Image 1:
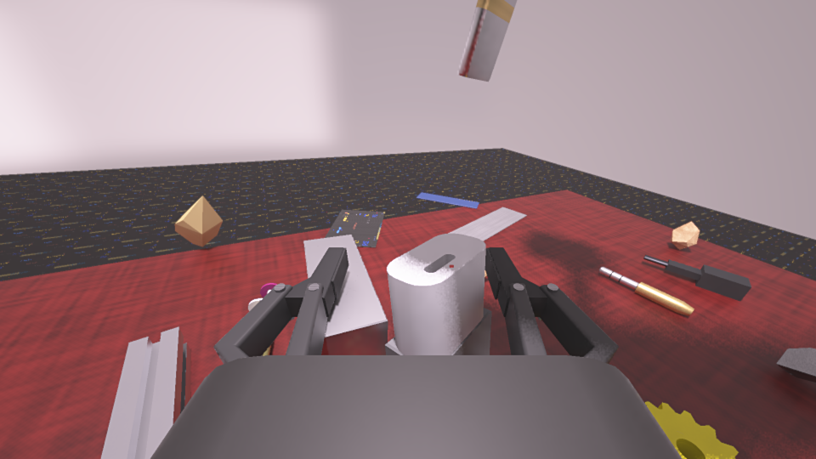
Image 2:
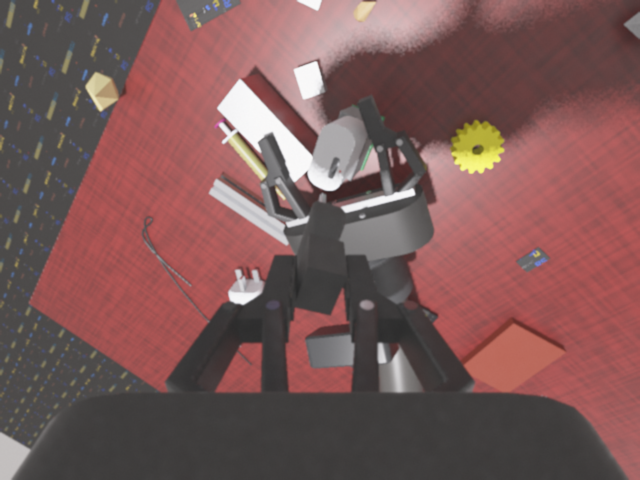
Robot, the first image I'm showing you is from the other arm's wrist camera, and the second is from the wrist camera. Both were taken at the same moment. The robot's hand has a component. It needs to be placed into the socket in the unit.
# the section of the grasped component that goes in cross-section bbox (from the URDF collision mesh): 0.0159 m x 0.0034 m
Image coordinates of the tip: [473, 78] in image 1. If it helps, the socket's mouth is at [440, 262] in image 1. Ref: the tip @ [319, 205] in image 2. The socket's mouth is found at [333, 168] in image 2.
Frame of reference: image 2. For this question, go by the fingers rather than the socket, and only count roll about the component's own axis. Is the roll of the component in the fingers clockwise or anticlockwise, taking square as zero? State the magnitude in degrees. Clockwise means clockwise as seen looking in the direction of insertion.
Clockwise, 17°
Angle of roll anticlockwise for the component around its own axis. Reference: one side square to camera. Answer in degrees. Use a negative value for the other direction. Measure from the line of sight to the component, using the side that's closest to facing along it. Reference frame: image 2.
-17
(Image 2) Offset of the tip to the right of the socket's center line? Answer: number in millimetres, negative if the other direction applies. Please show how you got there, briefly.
Tip at [319, 205], socket at [333, 168]
Gap along the axis ≈ 65.7 mm
Pushed straight in, it lands at [350, 174]
Its miss has a component of 17.0 px to the right
Scale that way ≈ 1.28 px/mm
Offset = 17.0 / 1.28 = 13.3 mm
=> 13.3
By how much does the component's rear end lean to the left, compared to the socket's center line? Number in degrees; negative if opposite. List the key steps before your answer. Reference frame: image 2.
Tip at [319, 205]
50 mm back along its center line: [319, 251]
If it were straight, that would be at [283, 241]
The difference has a component of 34.1 px to the right
At about 1.97 px/mm, that's 34.1 / 1.97 = 17.3 mm
Its rear end leans asin(17.3 / 50) = 20° that way, so its tip points to the left
=> -20
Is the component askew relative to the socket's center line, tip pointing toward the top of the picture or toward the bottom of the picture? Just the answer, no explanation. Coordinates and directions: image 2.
Up
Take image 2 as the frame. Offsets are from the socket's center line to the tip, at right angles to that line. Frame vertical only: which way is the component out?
Toward the bottom
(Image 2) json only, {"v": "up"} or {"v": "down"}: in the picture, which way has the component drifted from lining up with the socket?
{"v": "down"}
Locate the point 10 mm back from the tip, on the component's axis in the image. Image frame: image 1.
[486, 37]
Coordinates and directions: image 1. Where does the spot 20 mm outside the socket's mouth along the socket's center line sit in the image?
[438, 217]
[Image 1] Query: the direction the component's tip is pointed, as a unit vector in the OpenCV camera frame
[-0.24, 0.80, 0.55]
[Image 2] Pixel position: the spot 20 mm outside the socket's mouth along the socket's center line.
[324, 175]
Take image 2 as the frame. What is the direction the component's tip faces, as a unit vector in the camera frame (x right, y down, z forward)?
[0.00, -0.53, 0.85]
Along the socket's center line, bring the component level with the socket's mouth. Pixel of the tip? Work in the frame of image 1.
[470, 271]
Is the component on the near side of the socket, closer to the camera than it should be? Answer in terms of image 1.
Yes
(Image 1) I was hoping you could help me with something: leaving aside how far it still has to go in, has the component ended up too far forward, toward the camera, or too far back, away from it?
forward
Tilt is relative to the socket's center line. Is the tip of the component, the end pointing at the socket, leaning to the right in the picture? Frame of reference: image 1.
No
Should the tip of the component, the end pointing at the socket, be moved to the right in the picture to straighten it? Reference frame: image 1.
Yes
